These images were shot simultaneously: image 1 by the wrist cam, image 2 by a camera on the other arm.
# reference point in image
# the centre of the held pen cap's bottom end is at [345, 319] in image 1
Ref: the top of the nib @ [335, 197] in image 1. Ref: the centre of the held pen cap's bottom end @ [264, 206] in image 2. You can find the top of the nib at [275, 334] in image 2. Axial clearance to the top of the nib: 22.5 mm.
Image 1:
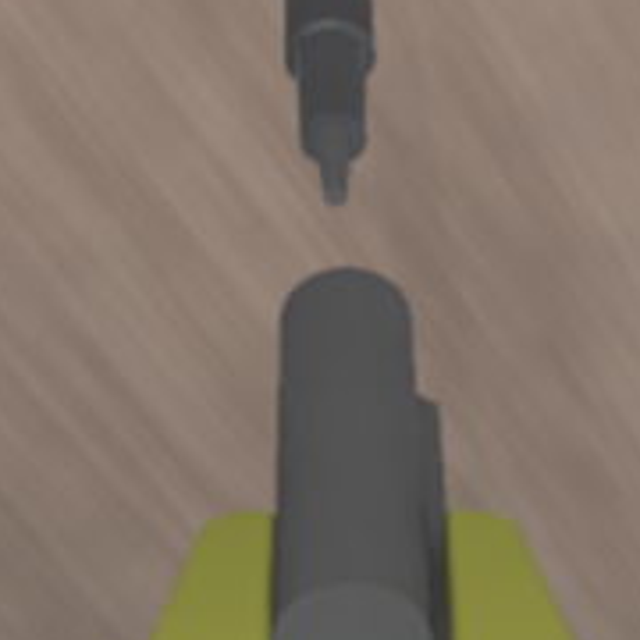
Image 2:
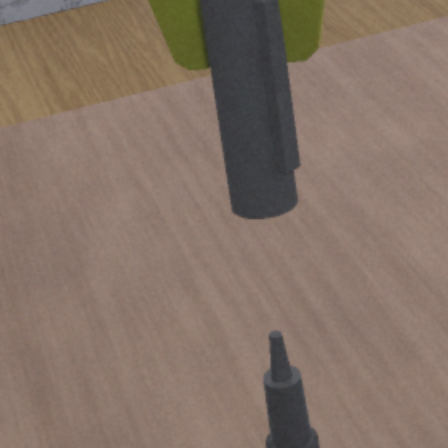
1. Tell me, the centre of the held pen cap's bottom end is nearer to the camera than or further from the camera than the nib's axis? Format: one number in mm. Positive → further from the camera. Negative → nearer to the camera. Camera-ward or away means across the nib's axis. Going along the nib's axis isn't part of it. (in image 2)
+4.7
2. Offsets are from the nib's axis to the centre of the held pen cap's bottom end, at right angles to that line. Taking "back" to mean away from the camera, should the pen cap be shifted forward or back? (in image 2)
forward
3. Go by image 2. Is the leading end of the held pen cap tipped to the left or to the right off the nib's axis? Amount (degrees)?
1° left
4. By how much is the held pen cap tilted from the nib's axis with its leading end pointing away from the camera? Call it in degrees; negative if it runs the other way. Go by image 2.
-6
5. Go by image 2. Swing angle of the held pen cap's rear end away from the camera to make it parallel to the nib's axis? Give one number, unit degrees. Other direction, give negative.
-6
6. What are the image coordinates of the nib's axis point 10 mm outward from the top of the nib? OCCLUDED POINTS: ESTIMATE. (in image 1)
[338, 266]
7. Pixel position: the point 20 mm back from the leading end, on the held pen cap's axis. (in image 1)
[348, 474]
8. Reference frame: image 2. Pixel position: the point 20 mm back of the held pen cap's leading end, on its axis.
[249, 94]
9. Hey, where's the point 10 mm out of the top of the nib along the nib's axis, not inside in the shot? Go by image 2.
[267, 284]
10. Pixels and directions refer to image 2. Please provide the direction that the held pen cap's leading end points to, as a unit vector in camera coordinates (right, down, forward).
[0.14, 0.94, 0.32]
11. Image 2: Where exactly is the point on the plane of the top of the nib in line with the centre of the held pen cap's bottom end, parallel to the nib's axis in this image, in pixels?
[282, 317]
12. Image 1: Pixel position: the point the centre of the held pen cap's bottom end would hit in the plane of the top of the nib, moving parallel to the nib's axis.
[339, 156]
